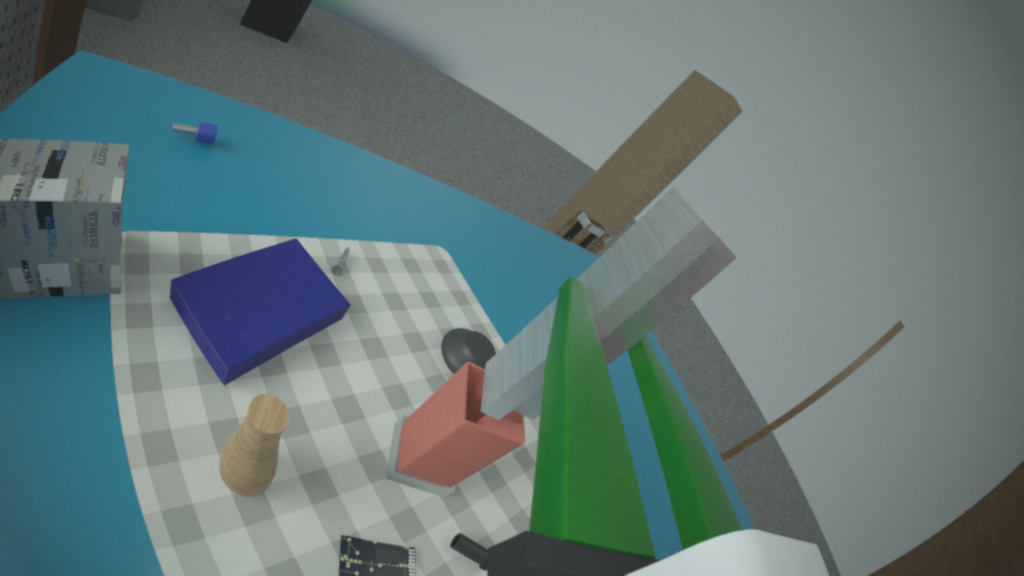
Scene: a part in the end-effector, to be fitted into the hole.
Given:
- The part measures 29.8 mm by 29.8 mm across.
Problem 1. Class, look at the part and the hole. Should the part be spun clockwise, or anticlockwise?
anticlockwise

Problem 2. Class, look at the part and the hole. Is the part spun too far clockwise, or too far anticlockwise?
clockwise

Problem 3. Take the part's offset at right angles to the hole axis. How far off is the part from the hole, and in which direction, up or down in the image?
2.9 mm down

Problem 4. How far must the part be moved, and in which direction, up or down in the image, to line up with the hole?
2.9 mm up
